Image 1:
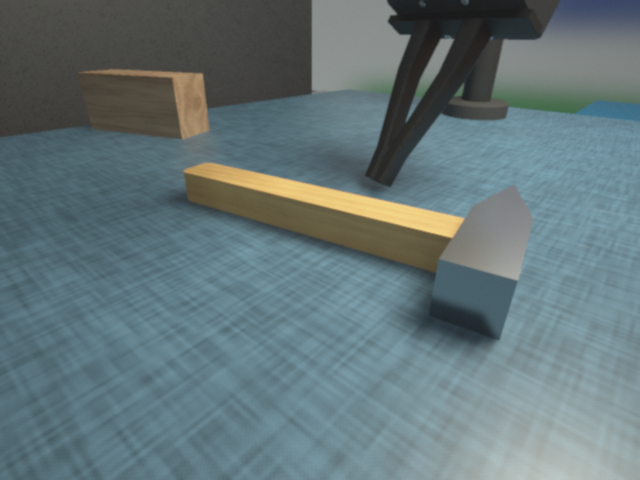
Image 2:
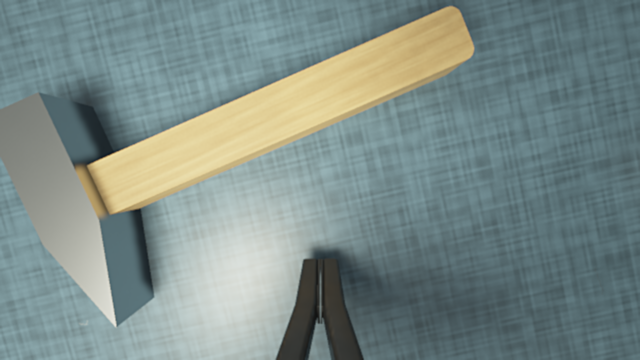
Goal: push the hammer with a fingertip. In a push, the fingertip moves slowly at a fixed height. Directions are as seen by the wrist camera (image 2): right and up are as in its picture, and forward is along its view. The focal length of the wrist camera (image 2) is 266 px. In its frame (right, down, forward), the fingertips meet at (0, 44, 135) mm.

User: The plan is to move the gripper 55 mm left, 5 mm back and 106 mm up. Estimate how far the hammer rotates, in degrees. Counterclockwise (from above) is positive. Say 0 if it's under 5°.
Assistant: 40

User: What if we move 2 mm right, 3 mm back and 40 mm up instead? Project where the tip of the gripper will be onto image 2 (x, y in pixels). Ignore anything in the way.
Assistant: (324, 188)

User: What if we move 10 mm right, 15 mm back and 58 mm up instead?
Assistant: (342, 150)

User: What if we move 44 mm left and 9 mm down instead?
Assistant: (232, 284)
